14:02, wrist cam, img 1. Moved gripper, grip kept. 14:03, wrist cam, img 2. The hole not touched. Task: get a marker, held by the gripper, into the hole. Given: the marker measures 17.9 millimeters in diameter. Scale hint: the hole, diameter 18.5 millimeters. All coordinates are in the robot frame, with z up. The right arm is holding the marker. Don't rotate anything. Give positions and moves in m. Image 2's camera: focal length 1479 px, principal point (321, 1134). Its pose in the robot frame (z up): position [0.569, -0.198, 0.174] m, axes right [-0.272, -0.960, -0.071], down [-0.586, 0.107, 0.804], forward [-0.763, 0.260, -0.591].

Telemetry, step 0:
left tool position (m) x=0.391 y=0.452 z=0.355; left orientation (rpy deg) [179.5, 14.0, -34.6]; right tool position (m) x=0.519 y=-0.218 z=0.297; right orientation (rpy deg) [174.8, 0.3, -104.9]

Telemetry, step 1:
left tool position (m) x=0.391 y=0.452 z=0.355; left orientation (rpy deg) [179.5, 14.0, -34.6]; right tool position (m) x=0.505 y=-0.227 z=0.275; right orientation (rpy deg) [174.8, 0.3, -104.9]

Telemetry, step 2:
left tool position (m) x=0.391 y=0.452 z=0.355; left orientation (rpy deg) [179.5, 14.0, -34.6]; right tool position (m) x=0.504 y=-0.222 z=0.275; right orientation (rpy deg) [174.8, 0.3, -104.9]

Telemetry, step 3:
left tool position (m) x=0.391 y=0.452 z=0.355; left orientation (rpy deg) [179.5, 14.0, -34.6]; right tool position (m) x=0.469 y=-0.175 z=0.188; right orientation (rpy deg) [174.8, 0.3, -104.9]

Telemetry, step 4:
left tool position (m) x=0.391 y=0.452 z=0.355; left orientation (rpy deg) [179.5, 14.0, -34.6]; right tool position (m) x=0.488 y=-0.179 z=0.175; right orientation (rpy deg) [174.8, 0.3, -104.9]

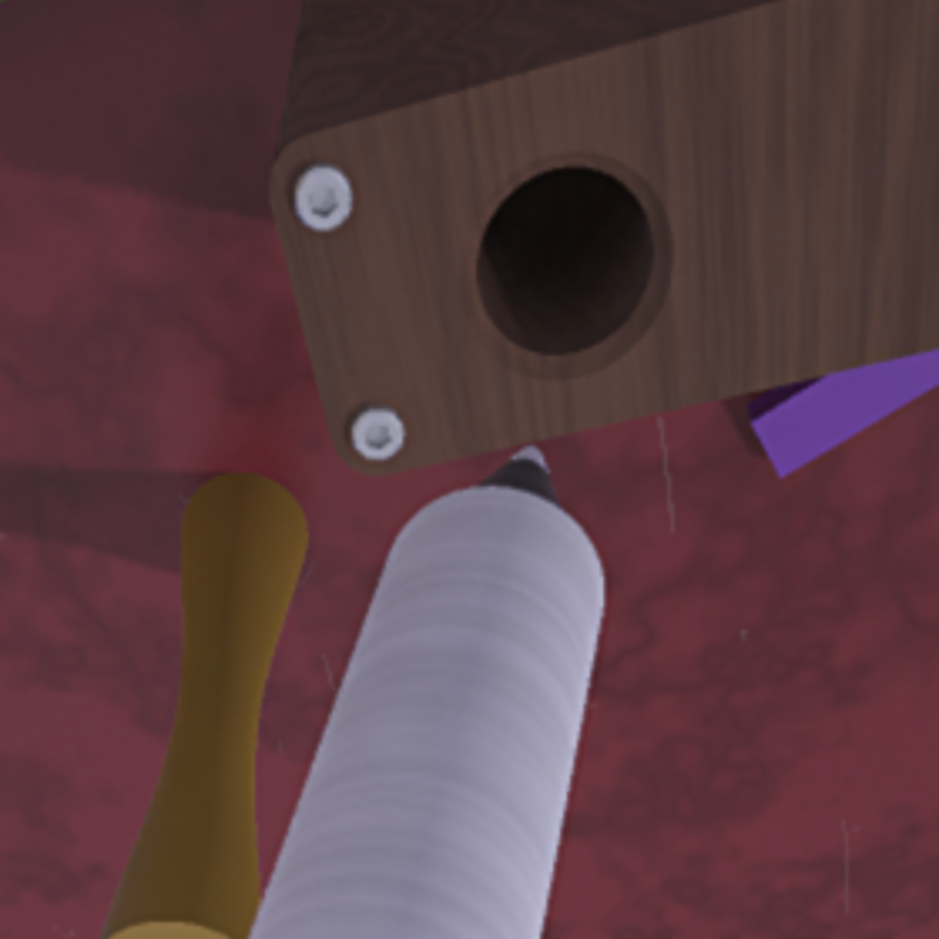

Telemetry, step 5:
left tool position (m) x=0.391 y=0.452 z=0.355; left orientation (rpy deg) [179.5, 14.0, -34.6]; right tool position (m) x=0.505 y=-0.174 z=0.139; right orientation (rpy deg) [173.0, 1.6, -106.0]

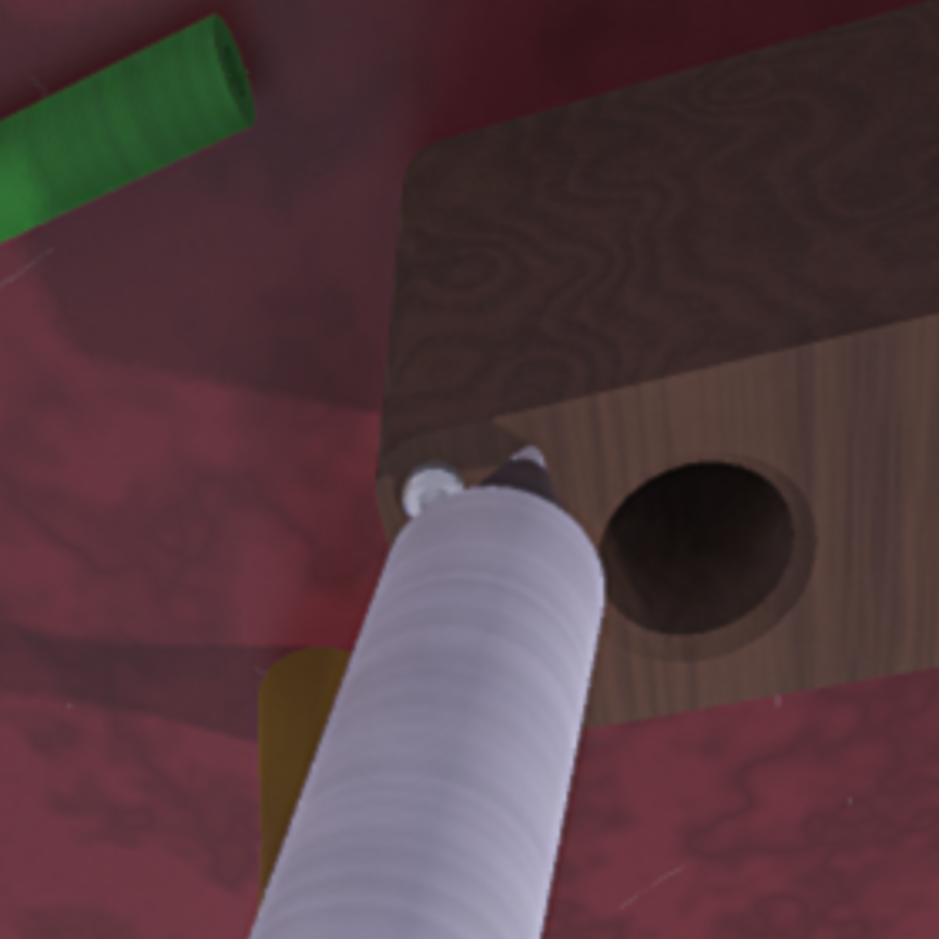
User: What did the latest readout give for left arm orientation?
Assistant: [179.5, 14.0, -34.6]
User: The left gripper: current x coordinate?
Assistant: 0.391 m
